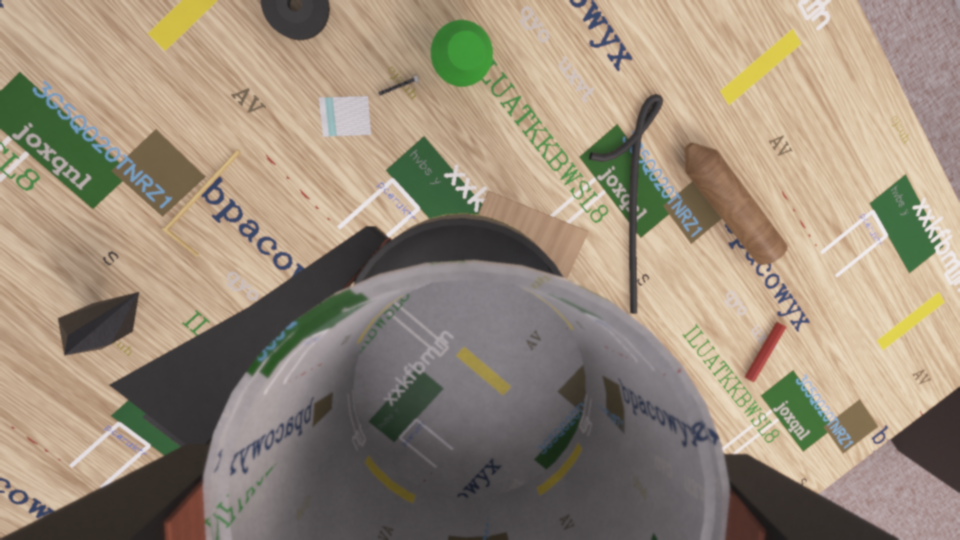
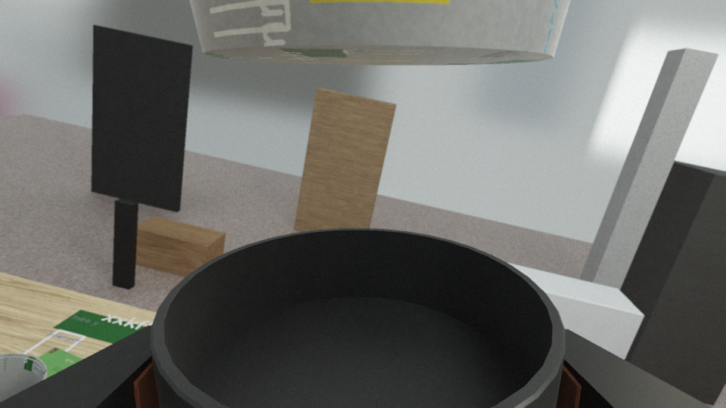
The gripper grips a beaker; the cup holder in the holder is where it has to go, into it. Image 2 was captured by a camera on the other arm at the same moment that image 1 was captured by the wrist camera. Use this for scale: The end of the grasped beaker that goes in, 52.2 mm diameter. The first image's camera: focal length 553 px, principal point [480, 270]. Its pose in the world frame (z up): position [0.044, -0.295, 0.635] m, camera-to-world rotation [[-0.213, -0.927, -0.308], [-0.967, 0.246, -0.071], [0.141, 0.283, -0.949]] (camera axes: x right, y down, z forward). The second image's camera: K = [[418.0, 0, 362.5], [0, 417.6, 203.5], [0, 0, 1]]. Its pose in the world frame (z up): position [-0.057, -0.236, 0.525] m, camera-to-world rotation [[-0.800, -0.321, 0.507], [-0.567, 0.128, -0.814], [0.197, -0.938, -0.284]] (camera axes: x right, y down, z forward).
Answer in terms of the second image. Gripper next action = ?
It's lined up and straight, so push it straight in.
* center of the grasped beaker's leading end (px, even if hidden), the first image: [470, 388]
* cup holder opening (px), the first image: [460, 337]
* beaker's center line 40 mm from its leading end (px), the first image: [467, 489]
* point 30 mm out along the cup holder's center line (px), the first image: [457, 372]
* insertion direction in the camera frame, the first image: [-0.01, -0.16, 0.99]
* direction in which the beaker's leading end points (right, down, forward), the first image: [-0.01, -0.16, 0.99]
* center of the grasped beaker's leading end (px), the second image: [376, 58]
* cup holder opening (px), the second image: [359, 290]
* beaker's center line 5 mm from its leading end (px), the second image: [377, 25]
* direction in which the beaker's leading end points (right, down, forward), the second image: [-0.01, 0.96, 0.28]
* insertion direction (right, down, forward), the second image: [-0.01, 0.96, 0.28]
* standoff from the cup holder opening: 40 mm
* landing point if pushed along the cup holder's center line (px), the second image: [371, 285]
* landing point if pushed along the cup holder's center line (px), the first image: [471, 337]
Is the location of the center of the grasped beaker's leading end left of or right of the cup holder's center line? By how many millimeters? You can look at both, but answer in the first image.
right, 3 mm
